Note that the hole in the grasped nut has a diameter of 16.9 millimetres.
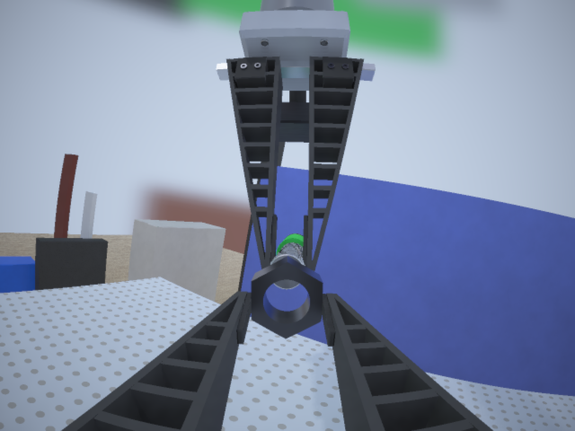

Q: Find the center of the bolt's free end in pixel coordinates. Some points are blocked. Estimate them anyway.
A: (286, 272)
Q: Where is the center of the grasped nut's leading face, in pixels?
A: (286, 291)
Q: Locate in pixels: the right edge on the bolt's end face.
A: (303, 272)
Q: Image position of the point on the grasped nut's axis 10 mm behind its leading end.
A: (286, 299)
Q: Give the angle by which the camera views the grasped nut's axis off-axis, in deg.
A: 16.4 deg
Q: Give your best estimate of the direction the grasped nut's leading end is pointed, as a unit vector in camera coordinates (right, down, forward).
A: [0.00, -0.04, 1.00]
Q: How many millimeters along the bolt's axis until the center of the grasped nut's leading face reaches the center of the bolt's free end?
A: Hard to tell from nearly end-on: probably 5 to 19 mm. A look from the side would help.
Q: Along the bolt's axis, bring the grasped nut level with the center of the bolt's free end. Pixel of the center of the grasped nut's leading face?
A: (288, 287)
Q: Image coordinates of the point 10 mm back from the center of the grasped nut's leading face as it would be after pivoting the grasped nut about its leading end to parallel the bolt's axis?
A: (285, 298)
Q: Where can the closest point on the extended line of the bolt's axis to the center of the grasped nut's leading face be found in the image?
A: (285, 275)
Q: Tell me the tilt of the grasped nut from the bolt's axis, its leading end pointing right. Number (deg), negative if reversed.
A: -3.0
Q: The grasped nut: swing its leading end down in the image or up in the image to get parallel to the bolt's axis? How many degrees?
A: down, 2.5 deg
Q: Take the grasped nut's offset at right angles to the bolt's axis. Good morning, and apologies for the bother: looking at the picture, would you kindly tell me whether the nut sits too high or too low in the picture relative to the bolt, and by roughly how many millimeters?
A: Too low, by 6.5 mm
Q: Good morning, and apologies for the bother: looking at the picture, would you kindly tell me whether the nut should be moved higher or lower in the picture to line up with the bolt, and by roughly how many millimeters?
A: Higher, by 6.5 mm
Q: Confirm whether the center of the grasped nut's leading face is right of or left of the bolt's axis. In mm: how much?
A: right, 0.6 mm
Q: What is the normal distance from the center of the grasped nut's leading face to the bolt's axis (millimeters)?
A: 6.6 mm
